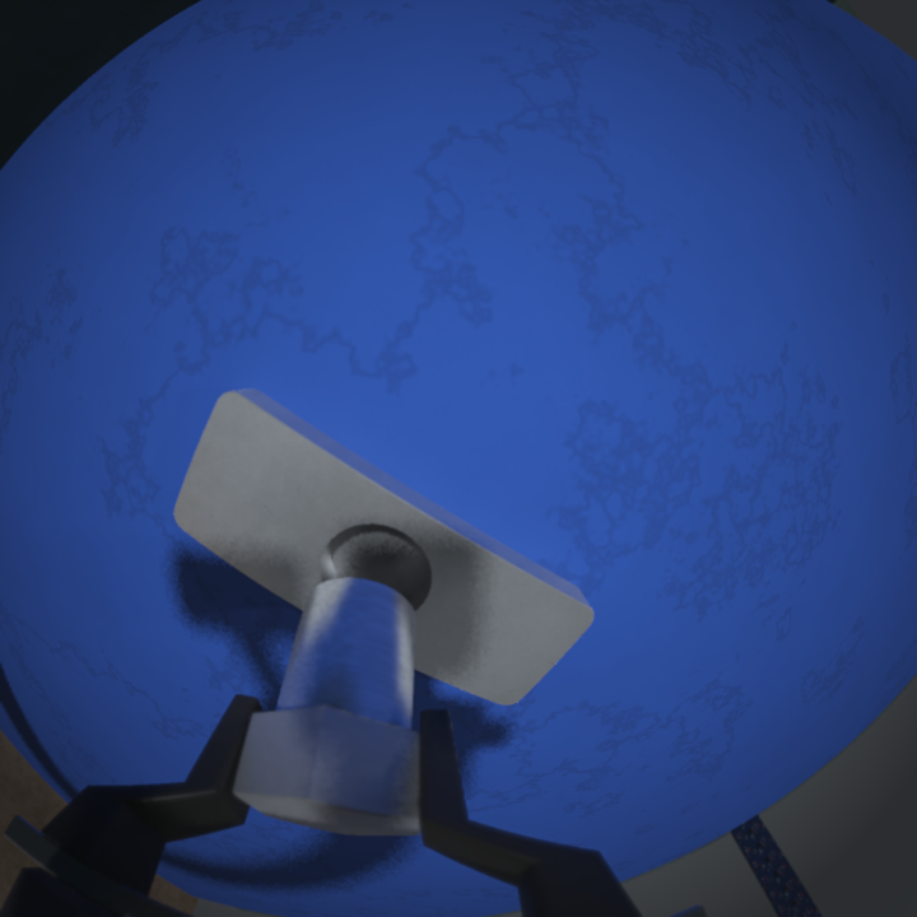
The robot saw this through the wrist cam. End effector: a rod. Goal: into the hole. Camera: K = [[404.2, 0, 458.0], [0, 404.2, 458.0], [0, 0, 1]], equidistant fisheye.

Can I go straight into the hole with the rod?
Not yet. Tilt the rod's rear end 5 deg left and 16 deg towards the camera, pivoting on its tip. Move the rod 1 mm right and 7 mm towards the camera. Then guide it straight in.
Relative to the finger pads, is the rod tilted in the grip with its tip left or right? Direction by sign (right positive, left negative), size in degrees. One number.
1
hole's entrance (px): (375, 576)
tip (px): (360, 616)
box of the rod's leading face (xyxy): [306, 577, 415, 647]
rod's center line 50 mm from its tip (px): (333, 806)
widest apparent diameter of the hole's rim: 113 px
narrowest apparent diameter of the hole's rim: 96 px
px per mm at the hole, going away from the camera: 3.1
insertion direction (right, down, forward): [-0.05, -0.21, 0.98]
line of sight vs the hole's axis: 30 deg
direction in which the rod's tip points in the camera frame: [-0.04, -0.48, 0.88]
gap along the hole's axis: 10 mm
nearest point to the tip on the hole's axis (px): (369, 595)
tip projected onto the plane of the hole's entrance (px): (366, 595)
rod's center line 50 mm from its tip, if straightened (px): (317, 776)
